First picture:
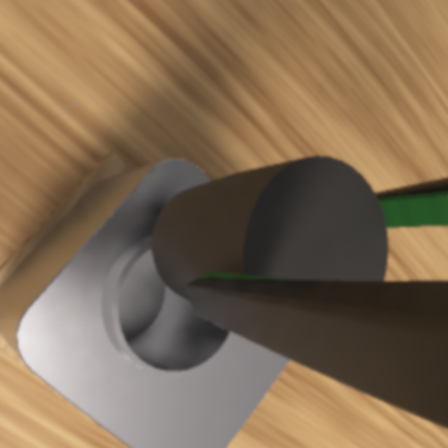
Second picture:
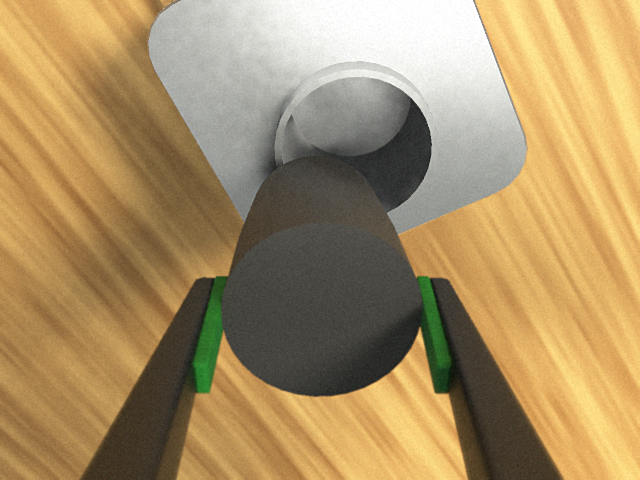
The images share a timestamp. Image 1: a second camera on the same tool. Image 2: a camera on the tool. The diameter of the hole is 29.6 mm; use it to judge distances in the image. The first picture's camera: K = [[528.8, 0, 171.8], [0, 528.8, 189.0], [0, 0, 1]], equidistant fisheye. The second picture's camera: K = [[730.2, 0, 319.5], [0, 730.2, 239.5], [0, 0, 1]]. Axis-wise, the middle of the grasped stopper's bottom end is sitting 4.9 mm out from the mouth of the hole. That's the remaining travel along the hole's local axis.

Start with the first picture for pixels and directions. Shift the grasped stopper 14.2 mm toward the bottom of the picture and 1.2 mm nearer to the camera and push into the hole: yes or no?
No. Tilt the grasped stopper's tail end 2.3 degrees toward the top of the picture, pivoting on its leading end. Then make that move, and guide it straight in.

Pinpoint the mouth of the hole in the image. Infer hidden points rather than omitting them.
[180, 306]

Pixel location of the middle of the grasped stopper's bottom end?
[205, 243]

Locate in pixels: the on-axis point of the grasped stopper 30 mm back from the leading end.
[293, 251]

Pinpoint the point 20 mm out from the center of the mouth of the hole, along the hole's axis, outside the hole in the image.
[230, 318]

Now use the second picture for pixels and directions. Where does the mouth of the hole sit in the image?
[356, 151]

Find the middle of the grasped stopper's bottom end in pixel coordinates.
[315, 216]

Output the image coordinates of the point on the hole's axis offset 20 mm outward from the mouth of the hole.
[361, 190]

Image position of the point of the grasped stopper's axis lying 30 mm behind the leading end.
[320, 289]

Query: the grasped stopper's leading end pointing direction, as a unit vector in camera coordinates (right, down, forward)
[-0.03, -0.42, 0.91]

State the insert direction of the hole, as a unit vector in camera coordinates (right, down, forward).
[0.00, -0.45, 0.89]

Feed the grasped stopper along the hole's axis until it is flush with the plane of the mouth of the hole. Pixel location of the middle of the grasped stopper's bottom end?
[315, 206]

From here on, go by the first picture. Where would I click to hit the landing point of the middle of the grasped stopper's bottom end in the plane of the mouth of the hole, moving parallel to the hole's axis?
[193, 243]

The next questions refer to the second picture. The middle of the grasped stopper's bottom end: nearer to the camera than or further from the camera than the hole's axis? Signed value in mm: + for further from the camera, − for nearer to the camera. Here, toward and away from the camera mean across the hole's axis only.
11.4

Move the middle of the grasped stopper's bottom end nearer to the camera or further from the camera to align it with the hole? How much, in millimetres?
nearer, 11.4 mm
